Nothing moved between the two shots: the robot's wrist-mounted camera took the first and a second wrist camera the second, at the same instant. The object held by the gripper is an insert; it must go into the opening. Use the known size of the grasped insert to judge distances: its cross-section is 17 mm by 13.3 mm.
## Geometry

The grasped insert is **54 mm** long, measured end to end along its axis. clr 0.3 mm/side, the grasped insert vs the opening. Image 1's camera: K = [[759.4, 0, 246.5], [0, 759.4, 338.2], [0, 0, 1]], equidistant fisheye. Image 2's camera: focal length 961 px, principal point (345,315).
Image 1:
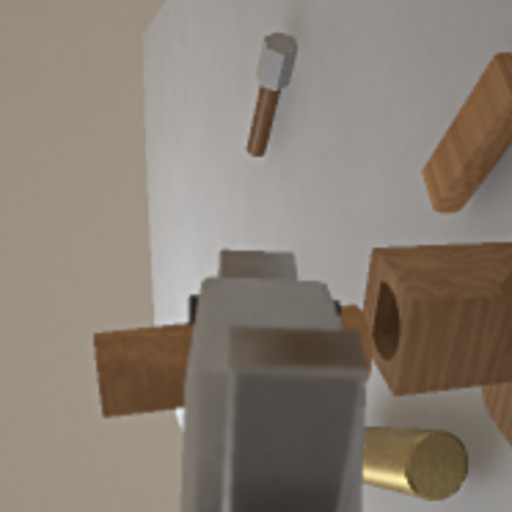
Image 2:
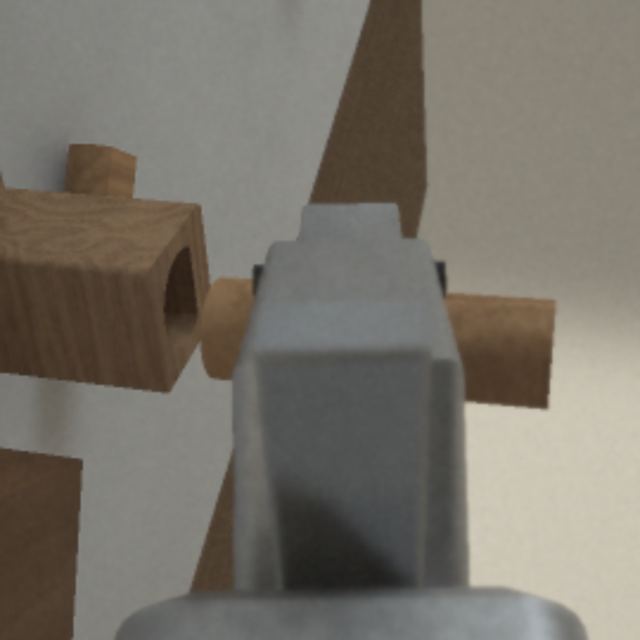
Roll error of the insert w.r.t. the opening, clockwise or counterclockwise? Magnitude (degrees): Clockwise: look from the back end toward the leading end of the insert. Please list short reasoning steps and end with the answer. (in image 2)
Across its leading end, its midline runs from (212,284) to (225,368)
Matched to the opening, that would run from (212,284) to (225,368)
So it's rolled about 0°
=> 0°

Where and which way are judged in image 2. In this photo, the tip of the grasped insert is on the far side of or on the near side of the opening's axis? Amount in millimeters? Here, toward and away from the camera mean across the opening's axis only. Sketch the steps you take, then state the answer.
Image 2: leading end at (218,327), opening at (183,297)
Image 1: leading end at (357,344), opening at (384,321)
Let g be the gap along the axis, d the offset away from image 2's camera, and s the offset downward in image 2
s ≈ 4.6 mm
In image 2 it looks 6.2 mm out along the axis: 0.94 g + 0.35 d - 0.01 s = 6.2
In image 1 it looks 4.4 mm across the axis (down is positive): -0.94 d - 0.34 s = 4.4
Solving: g = 9.0 mm, d = -6.3 mm
=> 6.3 mm to the near side

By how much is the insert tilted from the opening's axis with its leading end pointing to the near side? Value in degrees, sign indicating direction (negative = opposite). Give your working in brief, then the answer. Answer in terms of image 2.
If it were straight, the insert would be seen about 72° from end-on
It's seen about 70° from end-on
Its back end leans 72 - 70 = 2° to the near side, so its leading end points to the far side
=> -2

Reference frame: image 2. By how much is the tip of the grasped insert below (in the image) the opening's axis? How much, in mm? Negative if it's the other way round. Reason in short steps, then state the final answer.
Leading end at (218,327), opening at (183,297)
Gap along the axis ≈ 9.0 mm
Pushed straight in, it lands at (167,322)
Its miss has a component of 26.7 px toward the bottom of the picture
Scale that way ≈ 5.86 px/mm
Offset = 26.7 / 5.86 = 4.6 mm
=> 4.6

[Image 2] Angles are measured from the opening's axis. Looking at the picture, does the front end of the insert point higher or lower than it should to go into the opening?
lower

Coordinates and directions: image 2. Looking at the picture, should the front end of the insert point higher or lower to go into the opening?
higher
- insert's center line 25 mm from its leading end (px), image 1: (241,358)
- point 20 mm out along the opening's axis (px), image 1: (297,328)
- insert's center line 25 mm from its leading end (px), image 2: (367,339)
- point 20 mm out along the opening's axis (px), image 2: (295,308)
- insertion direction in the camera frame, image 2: [-0.98, -0.10, 0.19]
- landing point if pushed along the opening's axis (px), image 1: (397,340)
